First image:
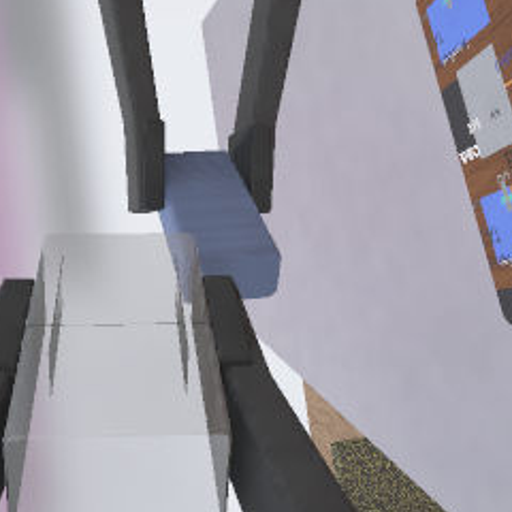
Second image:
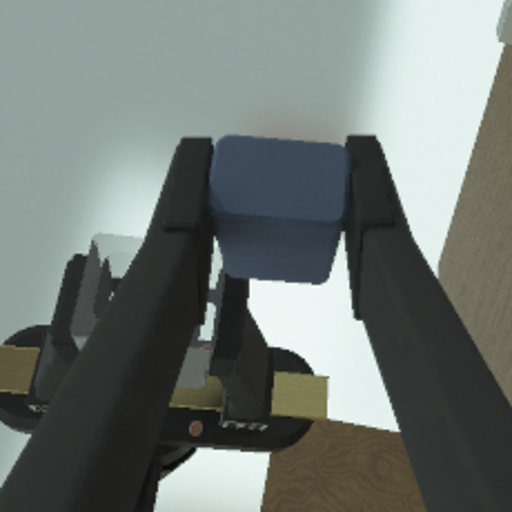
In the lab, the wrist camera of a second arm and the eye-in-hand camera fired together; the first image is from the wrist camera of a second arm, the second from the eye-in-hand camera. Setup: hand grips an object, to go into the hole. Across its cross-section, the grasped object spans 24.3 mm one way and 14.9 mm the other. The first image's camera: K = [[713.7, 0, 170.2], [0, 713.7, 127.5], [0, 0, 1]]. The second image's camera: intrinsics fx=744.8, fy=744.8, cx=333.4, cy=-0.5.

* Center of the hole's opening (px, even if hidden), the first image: (119, 279)
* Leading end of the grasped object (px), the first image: (233, 279)
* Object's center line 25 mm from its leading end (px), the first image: (210, 222)
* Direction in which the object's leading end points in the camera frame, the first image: [0.18, 0.45, -0.88]
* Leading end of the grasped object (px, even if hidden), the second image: (279, 248)
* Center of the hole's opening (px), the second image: (152, 289)
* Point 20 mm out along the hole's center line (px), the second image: (151, 264)
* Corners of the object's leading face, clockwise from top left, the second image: (235, 216), (330, 224), (326, 282), (227, 274)
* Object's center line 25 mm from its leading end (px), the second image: (279, 220)
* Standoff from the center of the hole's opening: 12.7 mm
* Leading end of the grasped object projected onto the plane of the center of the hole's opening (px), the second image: (273, 264)
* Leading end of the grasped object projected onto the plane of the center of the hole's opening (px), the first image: (241, 310)

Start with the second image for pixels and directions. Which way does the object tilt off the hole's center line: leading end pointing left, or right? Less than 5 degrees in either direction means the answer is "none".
Right

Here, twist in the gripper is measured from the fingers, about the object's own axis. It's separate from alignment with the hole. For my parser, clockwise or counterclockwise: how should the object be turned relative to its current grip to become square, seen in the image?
counterclockwise

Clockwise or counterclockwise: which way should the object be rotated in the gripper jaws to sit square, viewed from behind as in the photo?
Counterclockwise

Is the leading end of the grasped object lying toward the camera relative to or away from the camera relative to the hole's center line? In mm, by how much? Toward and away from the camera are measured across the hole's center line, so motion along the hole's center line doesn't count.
10.1 mm away

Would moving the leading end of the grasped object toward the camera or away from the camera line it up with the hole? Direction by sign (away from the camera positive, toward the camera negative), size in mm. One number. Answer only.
-10.1

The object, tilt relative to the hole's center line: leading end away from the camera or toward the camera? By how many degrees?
5 degrees away

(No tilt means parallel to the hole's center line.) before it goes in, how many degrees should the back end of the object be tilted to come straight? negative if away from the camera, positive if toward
-5°
